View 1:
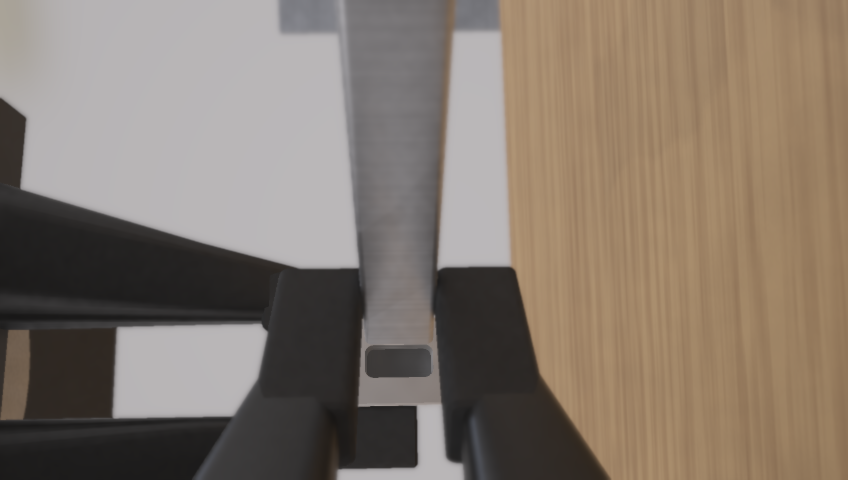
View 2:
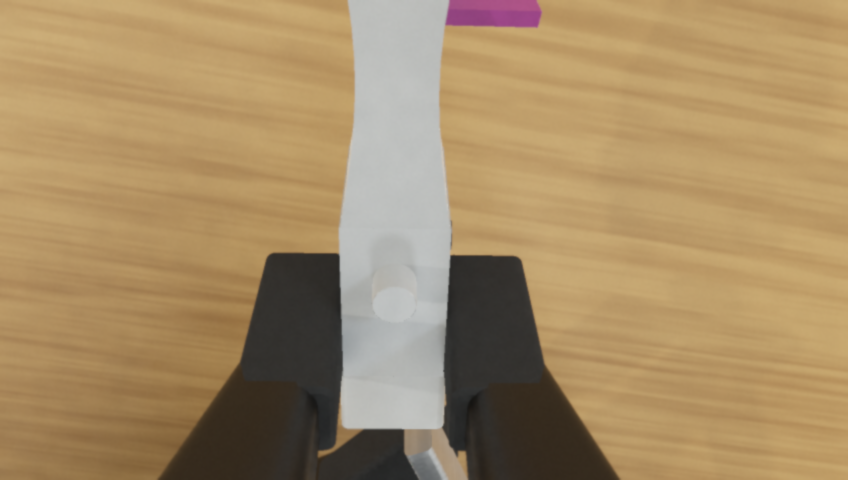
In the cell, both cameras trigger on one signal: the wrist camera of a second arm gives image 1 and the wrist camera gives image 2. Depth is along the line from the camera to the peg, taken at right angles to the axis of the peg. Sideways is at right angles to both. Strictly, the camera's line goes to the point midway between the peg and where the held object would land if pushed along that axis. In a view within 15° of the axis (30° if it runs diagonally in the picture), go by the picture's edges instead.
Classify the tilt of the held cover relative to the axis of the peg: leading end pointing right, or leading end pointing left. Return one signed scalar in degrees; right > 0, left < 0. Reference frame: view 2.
-21

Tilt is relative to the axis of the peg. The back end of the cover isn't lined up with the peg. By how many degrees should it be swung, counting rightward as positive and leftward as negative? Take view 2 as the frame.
-21°

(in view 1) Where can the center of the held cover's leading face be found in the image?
[399, 361]

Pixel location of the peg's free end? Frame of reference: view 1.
[399, 330]

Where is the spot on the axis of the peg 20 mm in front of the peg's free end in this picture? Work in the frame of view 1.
[399, 389]

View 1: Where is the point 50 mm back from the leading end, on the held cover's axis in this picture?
[399, 375]

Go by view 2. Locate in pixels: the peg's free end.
[417, 428]

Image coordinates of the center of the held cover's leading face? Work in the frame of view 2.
[393, 380]

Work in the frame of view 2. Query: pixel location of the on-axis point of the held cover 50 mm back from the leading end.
[398, 7]

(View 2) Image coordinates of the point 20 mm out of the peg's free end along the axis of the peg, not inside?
[363, 323]

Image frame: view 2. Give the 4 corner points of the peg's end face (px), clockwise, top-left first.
[404, 408], [430, 400], [432, 449], [404, 457]

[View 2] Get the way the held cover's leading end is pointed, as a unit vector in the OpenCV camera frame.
[-0.03, 0.84, 0.54]

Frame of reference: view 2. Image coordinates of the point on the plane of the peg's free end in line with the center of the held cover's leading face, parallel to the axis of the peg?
[417, 428]

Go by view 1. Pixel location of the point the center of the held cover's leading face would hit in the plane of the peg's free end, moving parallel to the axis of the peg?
[398, 330]
